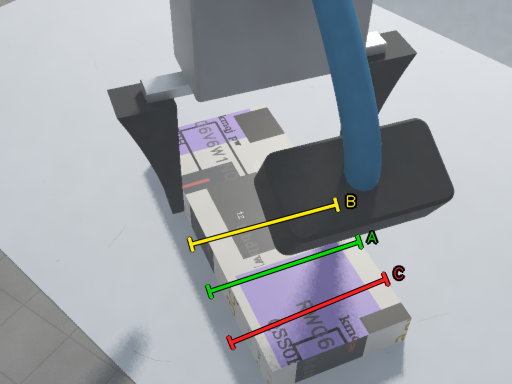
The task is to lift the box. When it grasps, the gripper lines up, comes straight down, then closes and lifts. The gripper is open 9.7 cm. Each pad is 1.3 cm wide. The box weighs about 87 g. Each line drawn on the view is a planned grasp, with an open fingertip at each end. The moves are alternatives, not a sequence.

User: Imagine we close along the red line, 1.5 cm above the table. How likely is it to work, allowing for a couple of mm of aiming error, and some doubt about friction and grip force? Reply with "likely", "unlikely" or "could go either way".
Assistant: likely

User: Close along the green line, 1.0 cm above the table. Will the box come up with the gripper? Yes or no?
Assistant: Yes
